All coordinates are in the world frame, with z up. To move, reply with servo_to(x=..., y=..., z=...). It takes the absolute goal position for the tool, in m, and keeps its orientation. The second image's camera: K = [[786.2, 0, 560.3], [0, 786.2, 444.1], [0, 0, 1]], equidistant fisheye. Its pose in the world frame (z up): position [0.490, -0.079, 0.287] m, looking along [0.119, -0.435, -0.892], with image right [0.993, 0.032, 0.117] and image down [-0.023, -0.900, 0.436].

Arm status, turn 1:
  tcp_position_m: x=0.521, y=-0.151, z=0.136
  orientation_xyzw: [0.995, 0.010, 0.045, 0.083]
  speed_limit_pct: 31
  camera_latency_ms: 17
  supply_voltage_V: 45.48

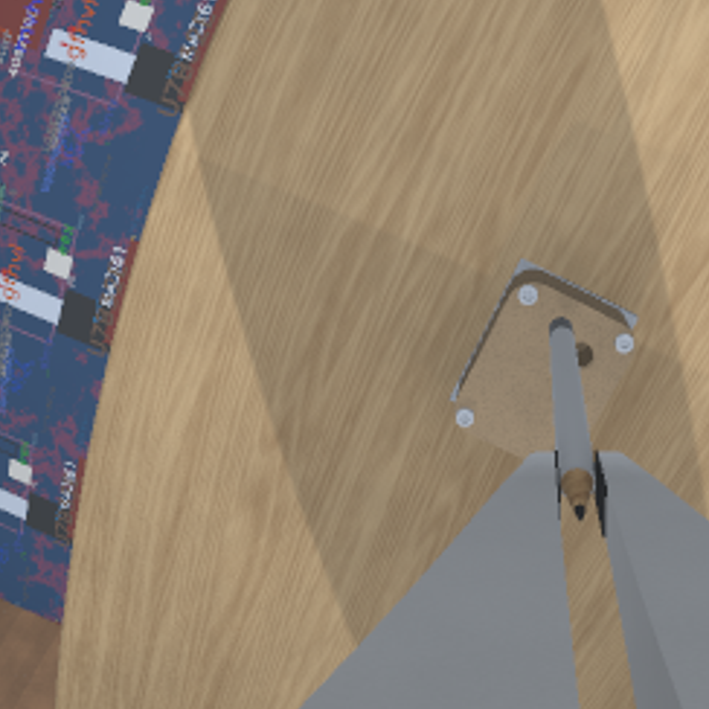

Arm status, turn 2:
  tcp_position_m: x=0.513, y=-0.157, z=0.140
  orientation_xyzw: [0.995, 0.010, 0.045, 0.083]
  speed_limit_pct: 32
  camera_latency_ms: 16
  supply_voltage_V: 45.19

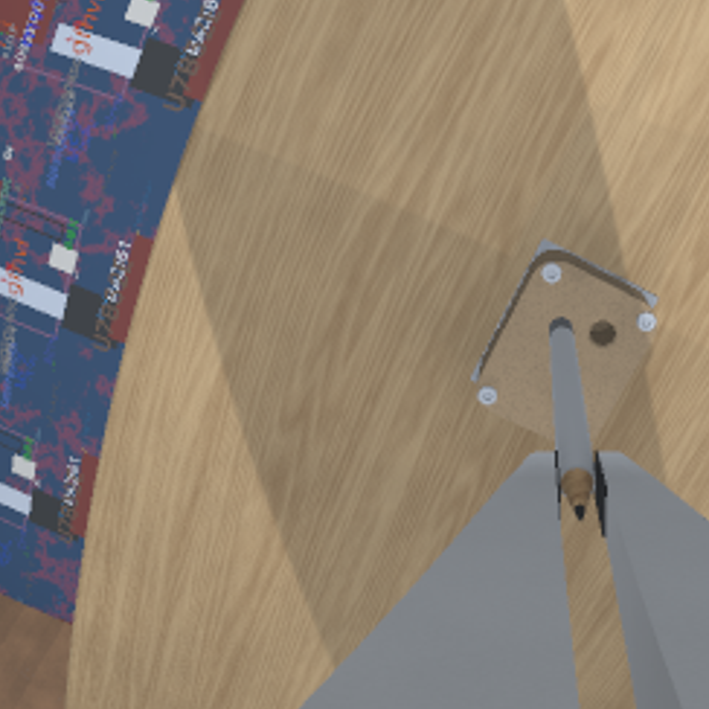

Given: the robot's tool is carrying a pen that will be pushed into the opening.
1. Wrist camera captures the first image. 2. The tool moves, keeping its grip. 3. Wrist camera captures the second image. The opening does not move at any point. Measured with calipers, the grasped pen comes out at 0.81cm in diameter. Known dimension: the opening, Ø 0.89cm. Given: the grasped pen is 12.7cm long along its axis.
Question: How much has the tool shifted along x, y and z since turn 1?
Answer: x=-0.008, y=-0.006, z=0.004
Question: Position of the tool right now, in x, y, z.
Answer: x=0.513, y=-0.157, z=0.140
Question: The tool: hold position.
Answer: servo_to(x=0.513, y=-0.157, z=0.140)
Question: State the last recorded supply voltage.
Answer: 45.19 V
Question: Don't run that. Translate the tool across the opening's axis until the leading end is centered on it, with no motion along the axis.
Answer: servo_to(x=0.528, y=-0.161, z=0.141)
